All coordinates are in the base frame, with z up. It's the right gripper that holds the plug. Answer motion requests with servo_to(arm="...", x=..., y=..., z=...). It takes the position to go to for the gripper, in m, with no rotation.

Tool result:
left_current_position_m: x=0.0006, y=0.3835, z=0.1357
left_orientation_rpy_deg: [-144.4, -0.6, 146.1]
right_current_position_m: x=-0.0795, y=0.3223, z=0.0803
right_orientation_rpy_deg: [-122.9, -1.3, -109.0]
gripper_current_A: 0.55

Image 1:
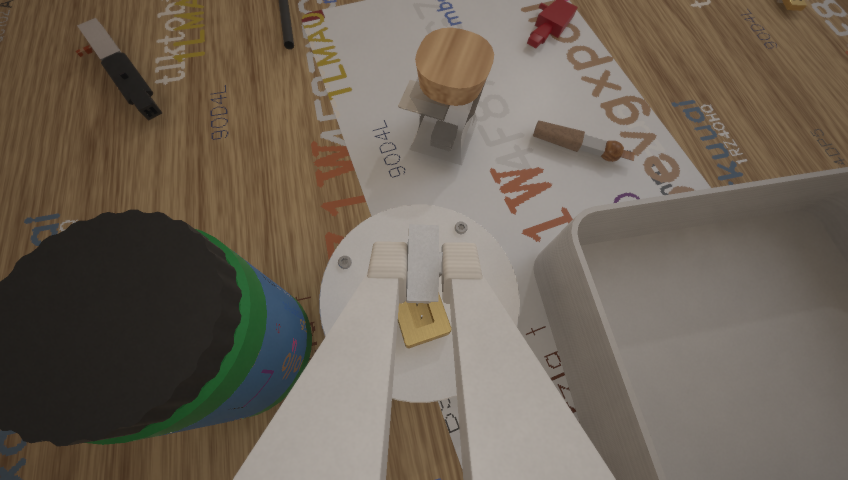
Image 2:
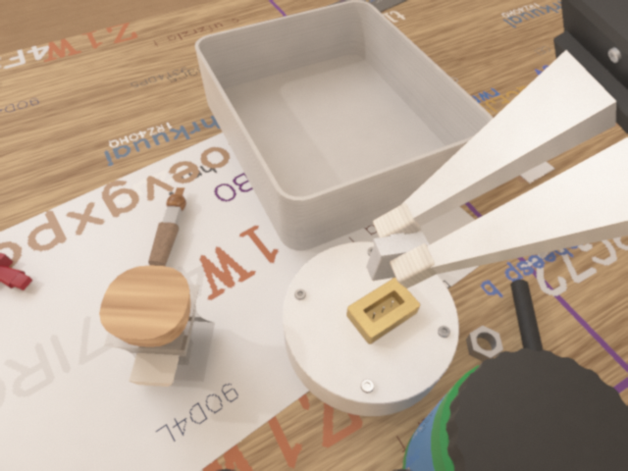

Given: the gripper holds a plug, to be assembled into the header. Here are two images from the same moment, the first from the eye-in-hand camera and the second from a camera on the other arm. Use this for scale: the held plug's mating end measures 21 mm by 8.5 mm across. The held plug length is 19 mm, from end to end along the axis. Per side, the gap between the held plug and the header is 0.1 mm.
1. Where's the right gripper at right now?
x=-0.0795, y=0.3223, z=0.0803
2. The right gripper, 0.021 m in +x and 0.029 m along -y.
servo_to(arm="right", x=-0.0585, y=0.2933, z=0.0803)
